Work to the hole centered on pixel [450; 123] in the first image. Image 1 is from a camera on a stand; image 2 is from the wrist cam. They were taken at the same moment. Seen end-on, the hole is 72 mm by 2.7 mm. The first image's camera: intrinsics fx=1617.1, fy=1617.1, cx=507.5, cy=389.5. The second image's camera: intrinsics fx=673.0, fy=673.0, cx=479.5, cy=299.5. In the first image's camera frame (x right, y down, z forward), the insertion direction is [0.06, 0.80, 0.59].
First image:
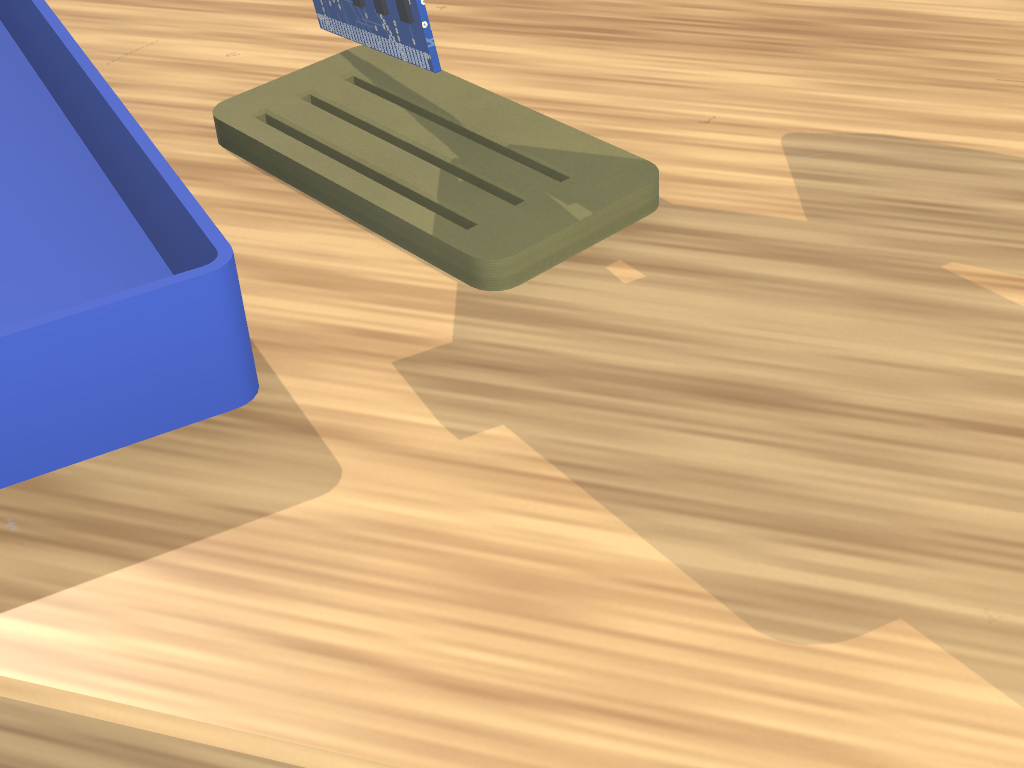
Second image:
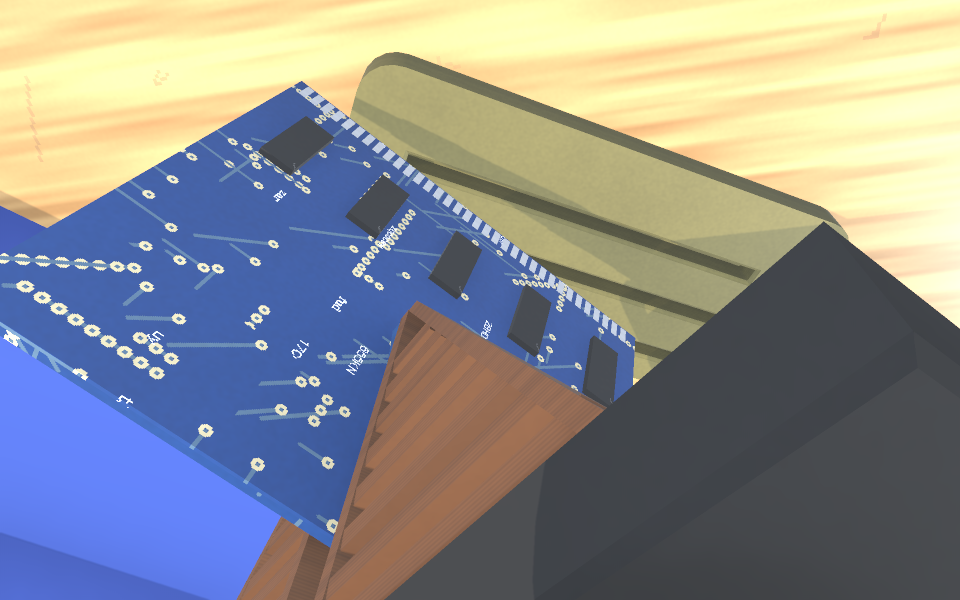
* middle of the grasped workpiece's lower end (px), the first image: (376, 48)
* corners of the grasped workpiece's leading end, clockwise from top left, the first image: (322, 29), (328, 27), (439, 70), (431, 72)
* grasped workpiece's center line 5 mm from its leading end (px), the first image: (370, 26)
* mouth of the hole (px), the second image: (589, 222)
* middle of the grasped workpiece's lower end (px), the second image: (474, 218)
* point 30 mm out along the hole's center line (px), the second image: (615, 322)
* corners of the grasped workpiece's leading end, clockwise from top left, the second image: (309, 86), (629, 332), (623, 337), (305, 93)
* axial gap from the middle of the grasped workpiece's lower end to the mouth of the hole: 11 mm
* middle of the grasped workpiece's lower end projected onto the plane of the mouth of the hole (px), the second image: (474, 188)
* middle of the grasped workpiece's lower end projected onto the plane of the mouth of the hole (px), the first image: (381, 93)
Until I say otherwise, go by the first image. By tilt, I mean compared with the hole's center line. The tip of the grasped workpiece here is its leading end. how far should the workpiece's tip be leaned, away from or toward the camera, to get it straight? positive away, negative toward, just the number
+11°
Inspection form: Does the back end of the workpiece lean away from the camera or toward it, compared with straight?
The back end leans 11° away from the camera.
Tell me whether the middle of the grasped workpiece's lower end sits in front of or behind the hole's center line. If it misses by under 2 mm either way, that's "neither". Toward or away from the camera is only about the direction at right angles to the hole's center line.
behind
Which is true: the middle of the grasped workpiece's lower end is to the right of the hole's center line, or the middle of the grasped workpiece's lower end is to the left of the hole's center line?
left
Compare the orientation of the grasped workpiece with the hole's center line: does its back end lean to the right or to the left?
left
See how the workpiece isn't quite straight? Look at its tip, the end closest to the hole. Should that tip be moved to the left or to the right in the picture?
Left
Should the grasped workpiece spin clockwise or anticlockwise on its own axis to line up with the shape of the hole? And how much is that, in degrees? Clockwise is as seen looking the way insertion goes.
15° anticlockwise
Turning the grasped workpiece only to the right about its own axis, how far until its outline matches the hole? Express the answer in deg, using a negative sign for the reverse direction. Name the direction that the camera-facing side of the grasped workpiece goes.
15
